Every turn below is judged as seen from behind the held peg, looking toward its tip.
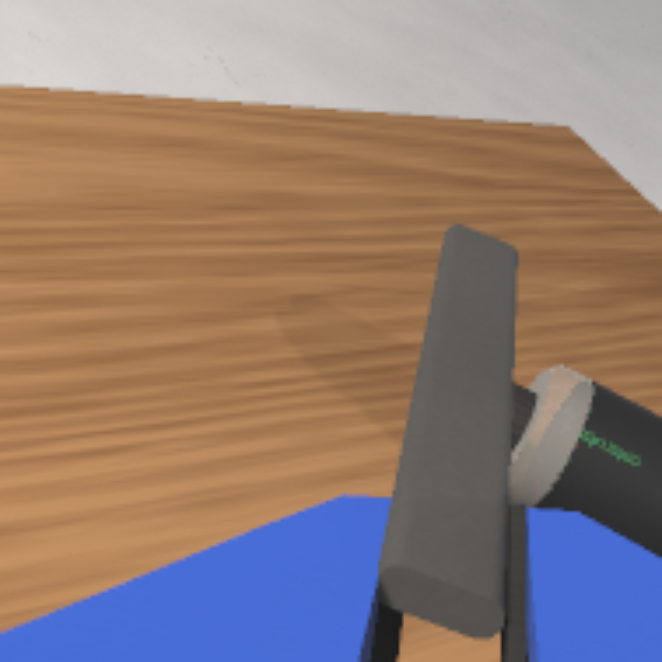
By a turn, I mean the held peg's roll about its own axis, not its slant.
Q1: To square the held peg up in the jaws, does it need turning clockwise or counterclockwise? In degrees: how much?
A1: 18 deg counterclockwise
